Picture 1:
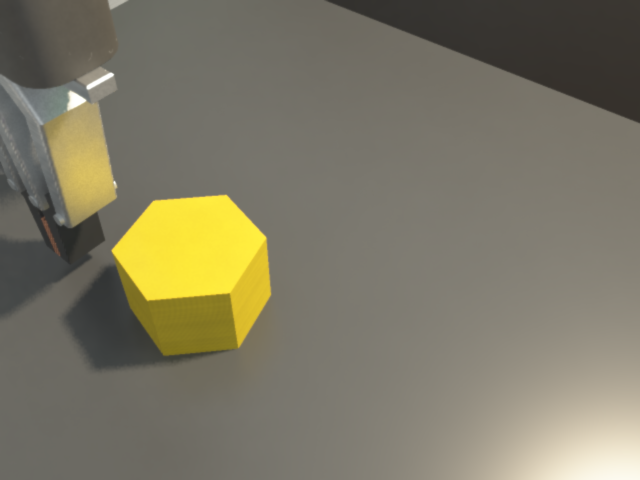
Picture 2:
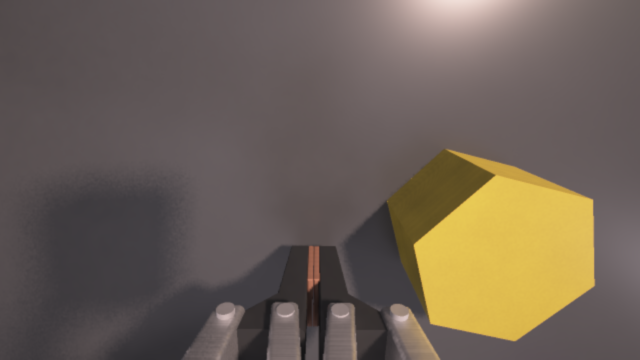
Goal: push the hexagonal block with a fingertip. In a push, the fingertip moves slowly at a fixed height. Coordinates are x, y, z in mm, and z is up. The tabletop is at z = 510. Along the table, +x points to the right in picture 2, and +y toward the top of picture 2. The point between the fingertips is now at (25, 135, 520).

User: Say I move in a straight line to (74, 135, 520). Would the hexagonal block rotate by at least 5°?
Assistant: Yes.

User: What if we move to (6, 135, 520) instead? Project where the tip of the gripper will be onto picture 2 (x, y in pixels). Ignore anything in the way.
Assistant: (264, 267)
